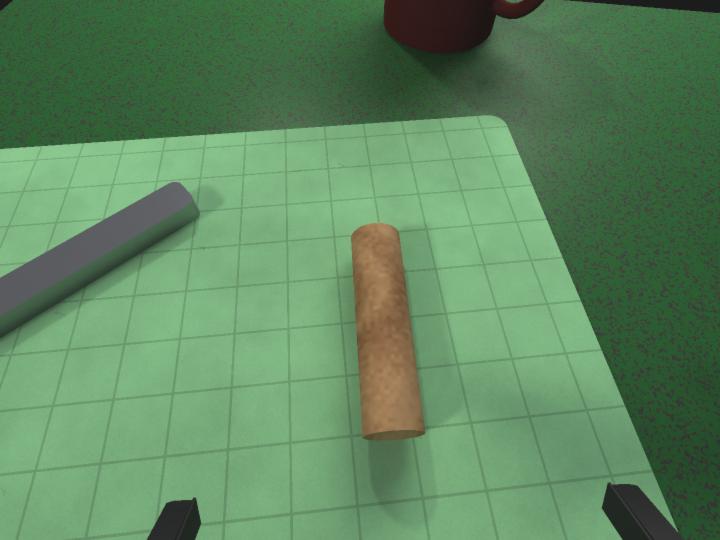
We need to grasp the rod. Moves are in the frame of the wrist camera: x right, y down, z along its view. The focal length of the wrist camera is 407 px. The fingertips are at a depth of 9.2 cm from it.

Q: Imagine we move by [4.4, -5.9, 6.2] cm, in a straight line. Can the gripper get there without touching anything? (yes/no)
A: yes
